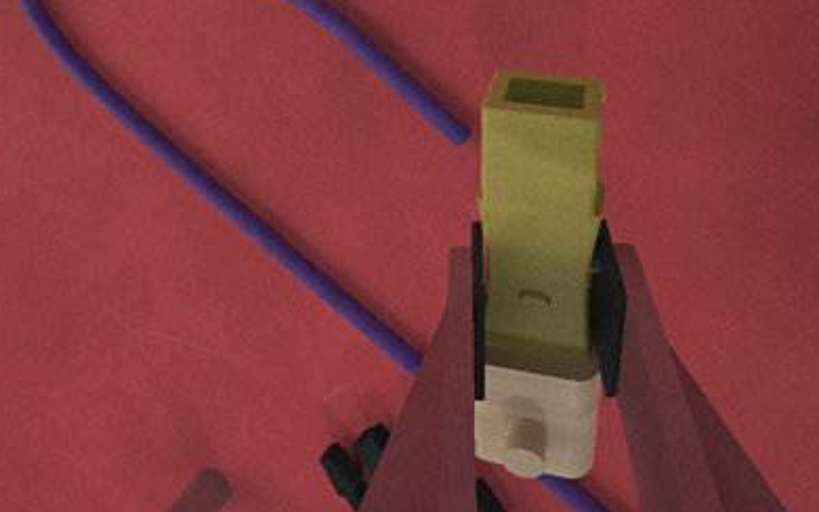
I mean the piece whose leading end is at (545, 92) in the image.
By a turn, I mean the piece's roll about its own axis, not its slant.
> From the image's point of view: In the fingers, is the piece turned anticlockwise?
No
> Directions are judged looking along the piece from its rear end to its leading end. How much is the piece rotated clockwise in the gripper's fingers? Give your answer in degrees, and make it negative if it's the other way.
-13.4
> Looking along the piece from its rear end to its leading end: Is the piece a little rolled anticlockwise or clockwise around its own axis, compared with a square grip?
Anticlockwise
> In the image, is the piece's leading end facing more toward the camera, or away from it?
Toward
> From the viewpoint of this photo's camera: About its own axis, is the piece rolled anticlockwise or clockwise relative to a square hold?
Clockwise
